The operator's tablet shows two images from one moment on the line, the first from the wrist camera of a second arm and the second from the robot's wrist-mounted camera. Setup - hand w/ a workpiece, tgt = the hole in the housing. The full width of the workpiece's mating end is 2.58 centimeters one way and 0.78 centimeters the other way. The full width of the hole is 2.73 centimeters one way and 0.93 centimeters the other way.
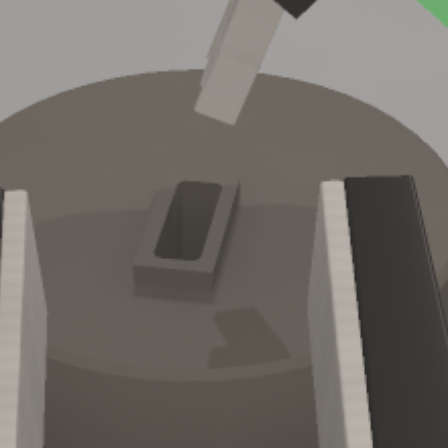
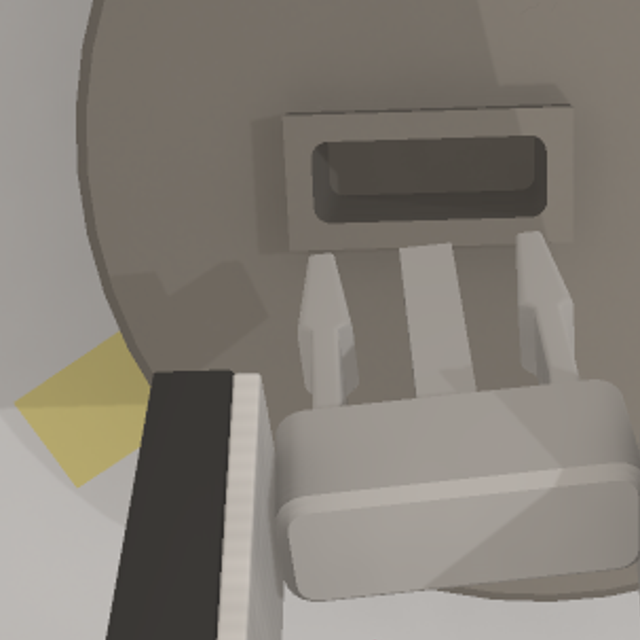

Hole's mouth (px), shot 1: [188, 219]
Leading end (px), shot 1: [220, 88]
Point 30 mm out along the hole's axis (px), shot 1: [186, 87]
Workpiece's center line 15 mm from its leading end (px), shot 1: [249, 19]
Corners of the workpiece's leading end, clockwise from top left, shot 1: [207, 53], [245, 67], [234, 126], [193, 110]
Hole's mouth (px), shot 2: [429, 179]
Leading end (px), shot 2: [428, 278]
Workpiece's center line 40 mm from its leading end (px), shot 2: [462, 520]
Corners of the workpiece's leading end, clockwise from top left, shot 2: [307, 255], [541, 230], [544, 299], [317, 324]
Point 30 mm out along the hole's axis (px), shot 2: [427, 211]
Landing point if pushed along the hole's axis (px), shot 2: [430, 236]
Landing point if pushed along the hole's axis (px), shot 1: [220, 222]

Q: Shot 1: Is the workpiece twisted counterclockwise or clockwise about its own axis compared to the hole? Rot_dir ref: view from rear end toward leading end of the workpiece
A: Counterclockwise

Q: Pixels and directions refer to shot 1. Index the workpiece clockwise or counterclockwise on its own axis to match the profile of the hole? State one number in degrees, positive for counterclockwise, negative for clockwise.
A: -3.4

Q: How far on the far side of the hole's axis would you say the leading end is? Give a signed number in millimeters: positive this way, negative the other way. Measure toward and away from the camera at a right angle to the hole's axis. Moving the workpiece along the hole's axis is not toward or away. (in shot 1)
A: -1.3

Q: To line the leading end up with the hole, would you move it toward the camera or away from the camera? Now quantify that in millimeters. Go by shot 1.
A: Away, 1.3 mm

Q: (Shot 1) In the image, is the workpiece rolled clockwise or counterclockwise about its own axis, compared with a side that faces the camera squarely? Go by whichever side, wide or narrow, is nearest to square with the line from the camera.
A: Counterclockwise

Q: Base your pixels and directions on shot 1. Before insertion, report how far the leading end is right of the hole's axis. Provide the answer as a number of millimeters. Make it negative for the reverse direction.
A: +6.4

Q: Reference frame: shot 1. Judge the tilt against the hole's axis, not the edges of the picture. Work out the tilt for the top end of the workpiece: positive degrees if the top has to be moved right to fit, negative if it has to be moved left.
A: -20.5°

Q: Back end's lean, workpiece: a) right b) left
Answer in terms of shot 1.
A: a

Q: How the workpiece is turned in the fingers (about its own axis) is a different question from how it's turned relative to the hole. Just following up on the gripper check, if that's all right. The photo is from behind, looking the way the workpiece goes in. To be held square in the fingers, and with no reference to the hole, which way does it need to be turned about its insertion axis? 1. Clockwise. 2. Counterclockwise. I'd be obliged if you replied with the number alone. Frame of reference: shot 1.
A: 1

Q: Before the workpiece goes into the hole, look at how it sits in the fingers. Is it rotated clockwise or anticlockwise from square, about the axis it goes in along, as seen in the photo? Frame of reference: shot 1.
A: It's rotated anticlockwise from square.

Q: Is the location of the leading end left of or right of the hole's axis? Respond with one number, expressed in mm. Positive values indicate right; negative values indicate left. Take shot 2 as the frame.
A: +0.1
